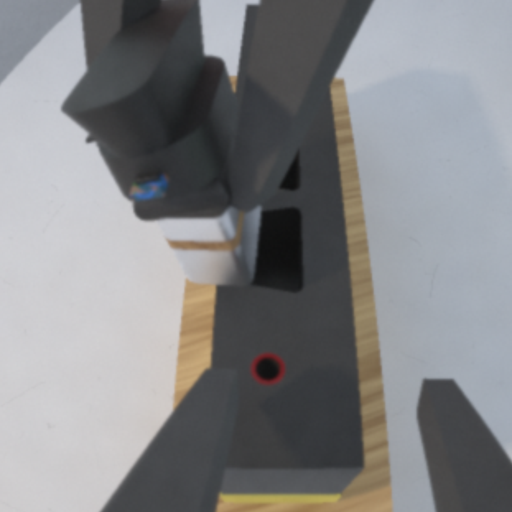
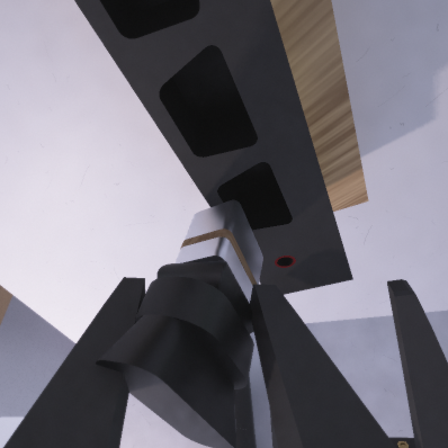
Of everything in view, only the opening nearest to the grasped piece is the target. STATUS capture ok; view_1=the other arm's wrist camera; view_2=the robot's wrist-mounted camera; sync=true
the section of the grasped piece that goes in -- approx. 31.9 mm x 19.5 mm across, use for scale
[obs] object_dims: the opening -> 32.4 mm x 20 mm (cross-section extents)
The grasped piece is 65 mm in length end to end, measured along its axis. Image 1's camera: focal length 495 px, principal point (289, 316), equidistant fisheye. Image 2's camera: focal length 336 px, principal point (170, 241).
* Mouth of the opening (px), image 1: (269, 246)
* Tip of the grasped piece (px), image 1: (225, 247)
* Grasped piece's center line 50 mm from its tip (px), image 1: (163, 98)
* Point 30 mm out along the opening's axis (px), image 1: (270, 176)
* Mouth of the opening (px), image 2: (254, 202)
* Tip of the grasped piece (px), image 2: (228, 232)
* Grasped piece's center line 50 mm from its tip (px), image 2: (191, 357)
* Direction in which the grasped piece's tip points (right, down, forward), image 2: [0.32, -0.73, 0.60]
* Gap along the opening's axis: 6 mm
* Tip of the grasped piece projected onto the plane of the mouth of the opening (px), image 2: (227, 221)
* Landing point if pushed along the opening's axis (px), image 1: (226, 259)
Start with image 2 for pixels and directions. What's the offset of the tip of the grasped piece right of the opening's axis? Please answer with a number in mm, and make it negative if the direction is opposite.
-11
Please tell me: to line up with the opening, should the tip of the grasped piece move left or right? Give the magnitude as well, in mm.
Right, 11 mm
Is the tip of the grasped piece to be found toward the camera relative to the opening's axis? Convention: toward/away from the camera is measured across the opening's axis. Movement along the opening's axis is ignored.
No
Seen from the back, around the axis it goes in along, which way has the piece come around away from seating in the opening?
Clockwise
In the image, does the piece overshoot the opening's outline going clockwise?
Yes.
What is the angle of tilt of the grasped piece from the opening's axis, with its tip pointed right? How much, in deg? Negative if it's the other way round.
15
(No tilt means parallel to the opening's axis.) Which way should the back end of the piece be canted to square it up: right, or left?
It should be canted right.
